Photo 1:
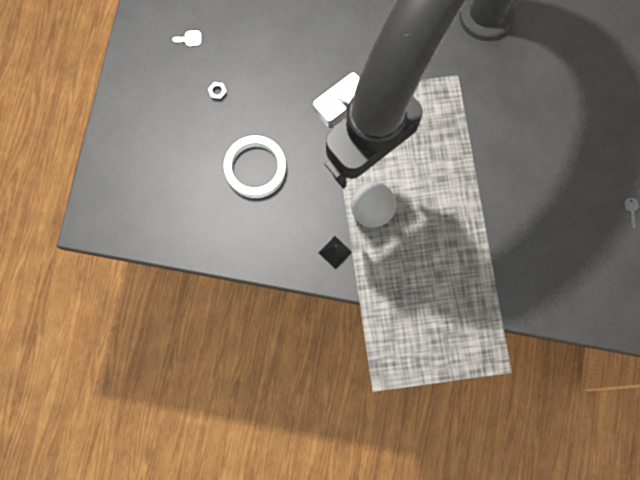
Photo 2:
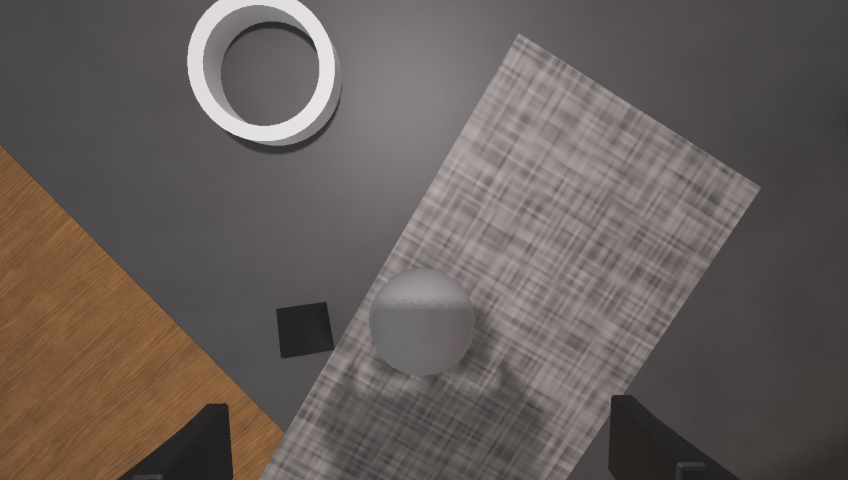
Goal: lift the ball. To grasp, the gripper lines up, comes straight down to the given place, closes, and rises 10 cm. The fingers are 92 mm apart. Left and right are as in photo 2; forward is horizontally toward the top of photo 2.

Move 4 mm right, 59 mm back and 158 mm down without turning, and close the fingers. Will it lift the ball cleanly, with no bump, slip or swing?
No.
